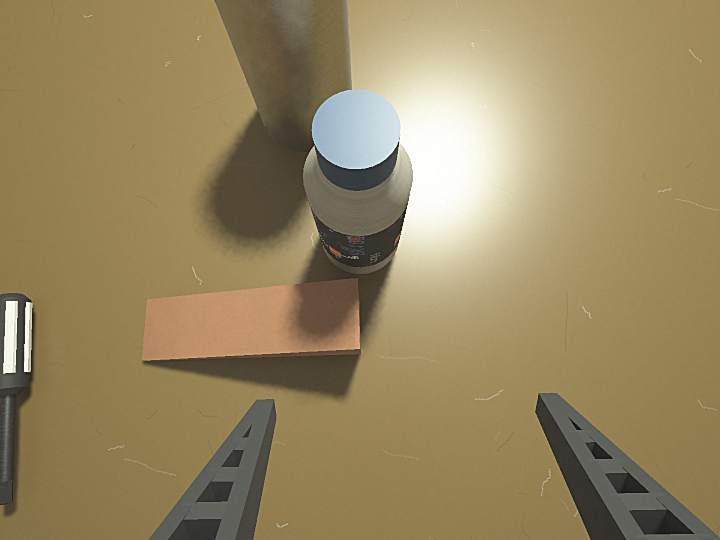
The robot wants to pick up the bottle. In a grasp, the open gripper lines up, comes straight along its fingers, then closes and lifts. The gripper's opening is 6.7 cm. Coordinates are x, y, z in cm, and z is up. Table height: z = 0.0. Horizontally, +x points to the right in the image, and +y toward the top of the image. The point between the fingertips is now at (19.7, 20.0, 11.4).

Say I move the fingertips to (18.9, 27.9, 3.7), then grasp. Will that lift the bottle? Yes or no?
Yes

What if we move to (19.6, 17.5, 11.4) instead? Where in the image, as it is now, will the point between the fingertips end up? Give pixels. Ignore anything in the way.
(401, 514)

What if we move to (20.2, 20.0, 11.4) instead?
(425, 405)

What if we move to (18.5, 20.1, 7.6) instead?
(360, 395)

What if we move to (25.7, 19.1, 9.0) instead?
(597, 434)

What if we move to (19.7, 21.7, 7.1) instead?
(394, 349)

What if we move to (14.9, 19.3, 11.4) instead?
(215, 435)

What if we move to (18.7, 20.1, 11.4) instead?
(363, 400)

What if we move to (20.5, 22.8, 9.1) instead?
(420, 310)
